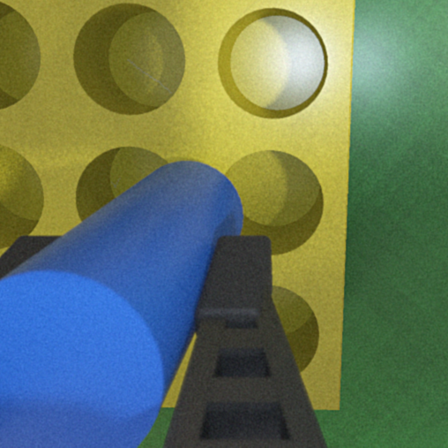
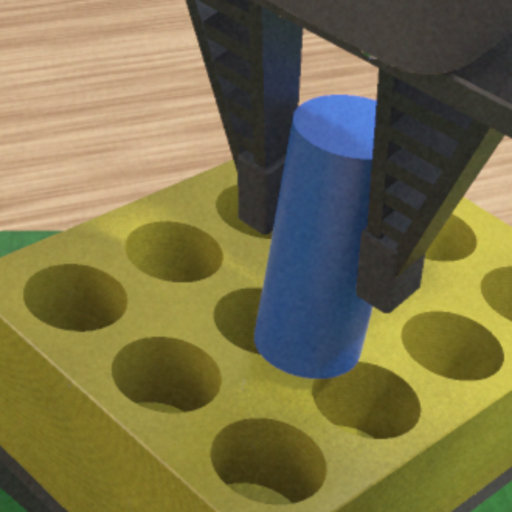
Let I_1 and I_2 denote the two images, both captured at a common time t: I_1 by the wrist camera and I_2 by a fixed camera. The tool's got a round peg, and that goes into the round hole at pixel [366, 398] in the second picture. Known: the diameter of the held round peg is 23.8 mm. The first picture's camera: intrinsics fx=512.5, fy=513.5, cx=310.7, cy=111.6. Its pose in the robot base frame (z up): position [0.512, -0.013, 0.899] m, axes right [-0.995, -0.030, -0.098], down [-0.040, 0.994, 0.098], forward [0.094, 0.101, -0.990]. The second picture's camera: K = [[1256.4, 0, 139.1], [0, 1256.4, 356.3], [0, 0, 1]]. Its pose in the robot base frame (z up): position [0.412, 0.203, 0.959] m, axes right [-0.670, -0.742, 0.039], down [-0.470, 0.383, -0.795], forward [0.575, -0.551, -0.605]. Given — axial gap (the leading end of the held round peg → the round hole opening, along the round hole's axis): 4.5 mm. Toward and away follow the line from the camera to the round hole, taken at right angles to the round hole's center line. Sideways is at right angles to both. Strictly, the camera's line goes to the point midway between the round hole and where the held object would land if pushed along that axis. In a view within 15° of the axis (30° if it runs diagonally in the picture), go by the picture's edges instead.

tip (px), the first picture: [188, 215]
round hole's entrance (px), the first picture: [269, 203]
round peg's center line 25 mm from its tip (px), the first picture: [148, 262]
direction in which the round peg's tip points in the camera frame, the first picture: [0.02, -0.12, 0.99]
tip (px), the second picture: [307, 342]
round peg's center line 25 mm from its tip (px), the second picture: [327, 251]
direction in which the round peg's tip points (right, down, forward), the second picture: [-0.08, 0.75, 0.65]
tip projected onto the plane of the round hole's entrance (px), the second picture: [303, 357]
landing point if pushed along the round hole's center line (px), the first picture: [192, 209]

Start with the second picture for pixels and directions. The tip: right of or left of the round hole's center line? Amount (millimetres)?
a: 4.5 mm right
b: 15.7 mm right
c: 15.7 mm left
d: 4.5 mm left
c

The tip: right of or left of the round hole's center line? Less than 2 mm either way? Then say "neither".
left

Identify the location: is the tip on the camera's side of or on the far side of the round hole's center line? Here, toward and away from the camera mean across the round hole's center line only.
far side

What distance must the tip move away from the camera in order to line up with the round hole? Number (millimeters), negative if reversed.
-7.2

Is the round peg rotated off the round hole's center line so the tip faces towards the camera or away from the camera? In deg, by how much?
0 degrees

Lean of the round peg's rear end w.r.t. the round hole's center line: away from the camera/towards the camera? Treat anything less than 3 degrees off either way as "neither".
neither

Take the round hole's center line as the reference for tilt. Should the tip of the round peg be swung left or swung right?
It should be swung left.

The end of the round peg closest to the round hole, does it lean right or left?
It leans right.

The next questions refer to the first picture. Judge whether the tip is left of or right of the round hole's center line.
left

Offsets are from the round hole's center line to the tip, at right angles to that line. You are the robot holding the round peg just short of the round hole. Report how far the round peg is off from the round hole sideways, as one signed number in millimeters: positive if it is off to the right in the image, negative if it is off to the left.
-15.1 mm
